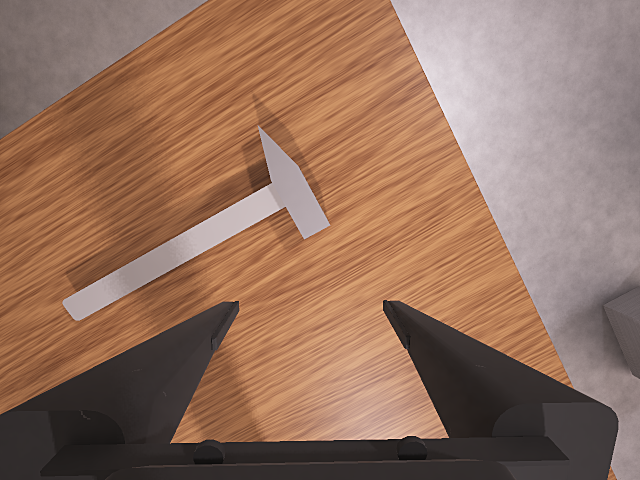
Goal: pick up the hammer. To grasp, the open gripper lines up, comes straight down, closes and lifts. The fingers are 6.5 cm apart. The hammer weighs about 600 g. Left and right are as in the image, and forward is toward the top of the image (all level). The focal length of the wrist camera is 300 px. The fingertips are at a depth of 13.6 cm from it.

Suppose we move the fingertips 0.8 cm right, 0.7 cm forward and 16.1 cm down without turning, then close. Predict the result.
A finger catches its edge, and pushes it aside.
